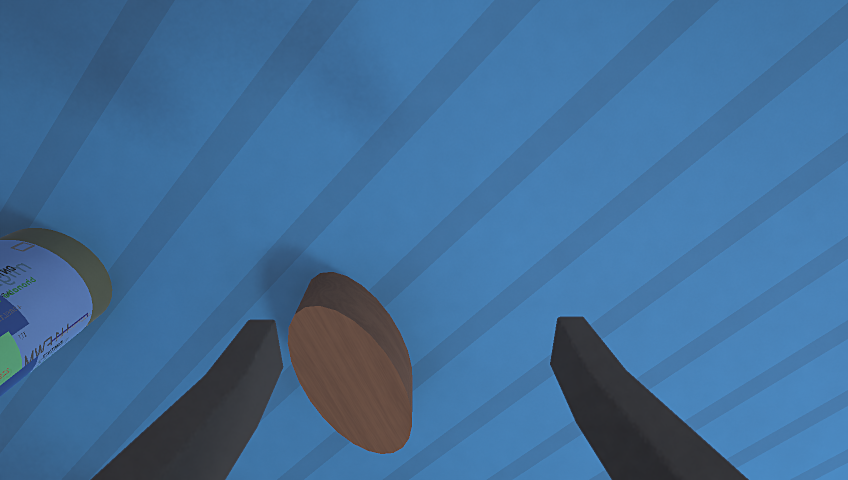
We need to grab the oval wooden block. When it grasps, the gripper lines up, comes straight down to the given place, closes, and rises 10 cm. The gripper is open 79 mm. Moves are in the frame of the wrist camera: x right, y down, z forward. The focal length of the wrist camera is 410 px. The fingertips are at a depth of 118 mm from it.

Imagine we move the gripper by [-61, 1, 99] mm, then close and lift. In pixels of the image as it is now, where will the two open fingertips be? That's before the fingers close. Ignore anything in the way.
[229, 298] and [379, 297]

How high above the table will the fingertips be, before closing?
7 mm

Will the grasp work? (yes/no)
no

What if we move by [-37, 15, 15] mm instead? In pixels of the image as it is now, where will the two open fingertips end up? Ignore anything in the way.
[182, 379] and [426, 376]

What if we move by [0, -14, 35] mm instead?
[312, 284] and [524, 282]

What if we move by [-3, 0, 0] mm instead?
[267, 344] and [541, 341]

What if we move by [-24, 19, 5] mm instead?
[205, 402] and [468, 398]
